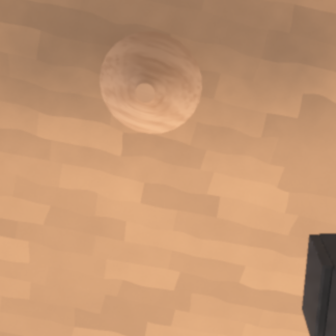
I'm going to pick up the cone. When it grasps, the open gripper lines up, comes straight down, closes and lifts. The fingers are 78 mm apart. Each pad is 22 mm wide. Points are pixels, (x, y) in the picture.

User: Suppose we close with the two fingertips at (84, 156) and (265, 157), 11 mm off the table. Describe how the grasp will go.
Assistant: The fingers miss it, and close on air.
